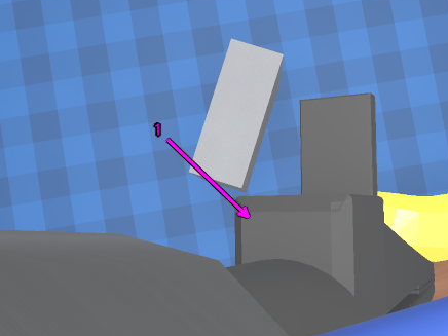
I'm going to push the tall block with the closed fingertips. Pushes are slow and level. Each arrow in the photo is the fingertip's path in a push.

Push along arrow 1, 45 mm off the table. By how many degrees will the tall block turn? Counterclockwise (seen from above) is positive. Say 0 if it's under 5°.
35
